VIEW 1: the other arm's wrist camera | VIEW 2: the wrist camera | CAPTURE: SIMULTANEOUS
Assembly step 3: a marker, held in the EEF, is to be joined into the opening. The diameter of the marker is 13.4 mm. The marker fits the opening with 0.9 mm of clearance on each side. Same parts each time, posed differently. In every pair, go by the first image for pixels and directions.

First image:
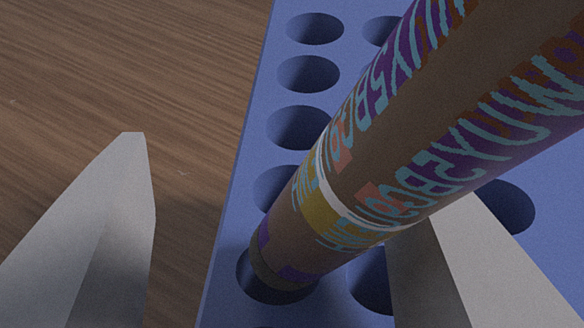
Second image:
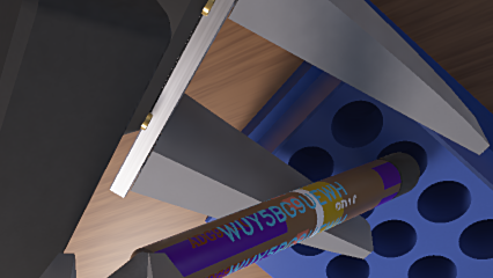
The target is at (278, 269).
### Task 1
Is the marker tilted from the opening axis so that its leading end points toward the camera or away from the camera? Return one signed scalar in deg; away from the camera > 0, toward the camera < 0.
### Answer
+30
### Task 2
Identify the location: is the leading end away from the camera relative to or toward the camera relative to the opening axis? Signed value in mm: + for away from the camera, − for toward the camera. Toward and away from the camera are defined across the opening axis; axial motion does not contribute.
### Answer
+0.7
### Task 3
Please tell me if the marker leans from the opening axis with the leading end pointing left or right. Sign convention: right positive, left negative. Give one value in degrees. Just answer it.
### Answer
-10
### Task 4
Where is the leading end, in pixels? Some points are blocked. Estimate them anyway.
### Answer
(285, 253)
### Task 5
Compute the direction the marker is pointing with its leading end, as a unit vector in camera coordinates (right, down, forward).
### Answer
[-0.16, 0.25, 0.96]

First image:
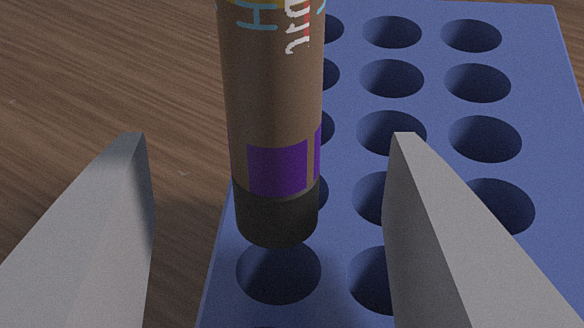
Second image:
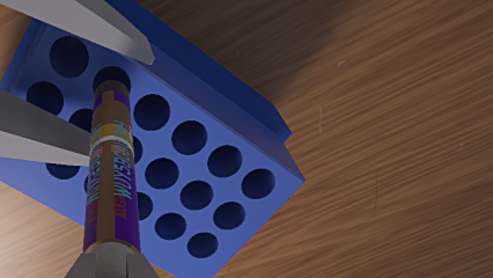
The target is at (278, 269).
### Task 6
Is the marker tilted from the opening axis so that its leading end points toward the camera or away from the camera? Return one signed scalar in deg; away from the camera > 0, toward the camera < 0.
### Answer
0
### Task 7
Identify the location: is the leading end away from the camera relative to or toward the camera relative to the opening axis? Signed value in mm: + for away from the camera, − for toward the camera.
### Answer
0.0
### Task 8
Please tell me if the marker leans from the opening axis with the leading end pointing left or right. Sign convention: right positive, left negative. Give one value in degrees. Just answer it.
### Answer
0
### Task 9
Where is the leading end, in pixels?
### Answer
(276, 221)
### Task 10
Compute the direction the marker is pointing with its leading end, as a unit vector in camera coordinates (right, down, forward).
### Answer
[0.03, 0.69, 0.72]

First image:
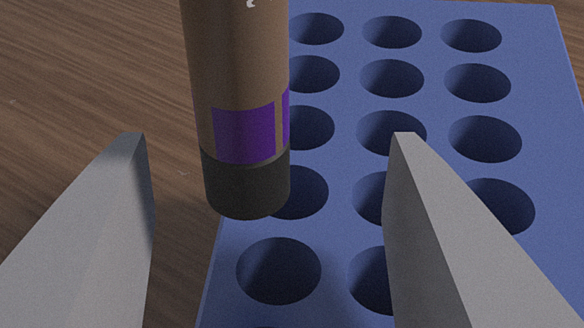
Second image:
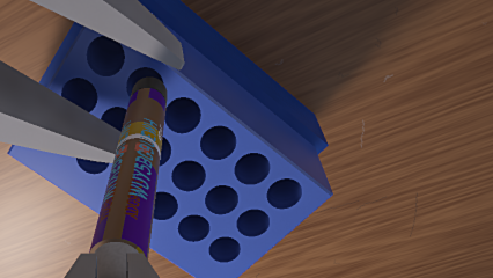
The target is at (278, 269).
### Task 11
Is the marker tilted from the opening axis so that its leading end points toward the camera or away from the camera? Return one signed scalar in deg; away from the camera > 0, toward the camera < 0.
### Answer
0
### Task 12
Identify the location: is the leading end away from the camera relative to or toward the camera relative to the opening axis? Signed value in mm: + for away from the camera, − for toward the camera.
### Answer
+1.2
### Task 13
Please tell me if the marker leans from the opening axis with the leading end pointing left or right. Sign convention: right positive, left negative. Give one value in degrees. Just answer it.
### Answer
0
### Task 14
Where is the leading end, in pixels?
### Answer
(248, 193)
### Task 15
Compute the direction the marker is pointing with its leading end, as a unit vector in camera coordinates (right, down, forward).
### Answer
[0.03, 0.69, 0.72]

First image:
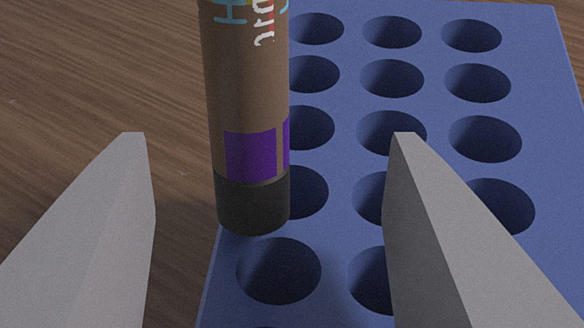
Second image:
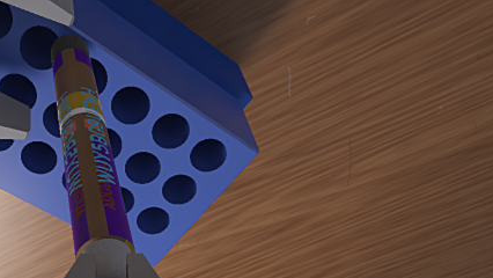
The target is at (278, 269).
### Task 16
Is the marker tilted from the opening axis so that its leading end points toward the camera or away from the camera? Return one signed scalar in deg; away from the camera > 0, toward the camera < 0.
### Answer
-8
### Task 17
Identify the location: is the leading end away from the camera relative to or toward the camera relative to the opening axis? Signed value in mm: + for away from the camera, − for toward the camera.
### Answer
+9.8
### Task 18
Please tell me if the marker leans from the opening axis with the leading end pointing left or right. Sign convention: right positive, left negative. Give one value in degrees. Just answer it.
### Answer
-1
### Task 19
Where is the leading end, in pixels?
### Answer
(253, 216)
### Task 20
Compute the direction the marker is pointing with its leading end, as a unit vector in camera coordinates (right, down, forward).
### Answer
[0.03, 0.79, 0.61]

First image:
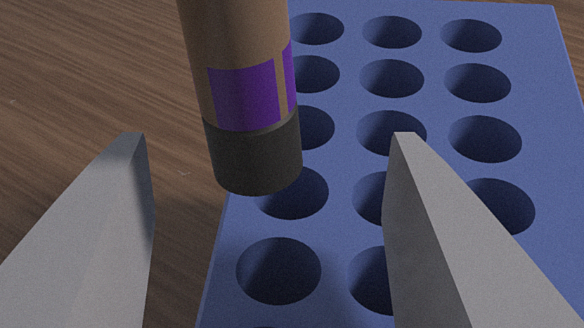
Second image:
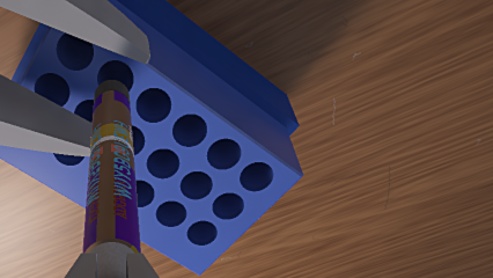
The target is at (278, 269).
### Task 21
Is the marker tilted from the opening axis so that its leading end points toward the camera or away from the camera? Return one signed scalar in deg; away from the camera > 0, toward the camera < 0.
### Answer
-3
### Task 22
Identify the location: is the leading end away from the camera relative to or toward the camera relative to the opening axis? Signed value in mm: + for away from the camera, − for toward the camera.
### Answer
-0.6
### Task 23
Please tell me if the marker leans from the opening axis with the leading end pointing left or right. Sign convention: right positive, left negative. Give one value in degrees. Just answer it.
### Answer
+5
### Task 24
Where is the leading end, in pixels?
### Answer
(259, 170)
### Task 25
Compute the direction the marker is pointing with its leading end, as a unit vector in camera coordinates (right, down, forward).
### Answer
[0.11, 0.72, 0.68]
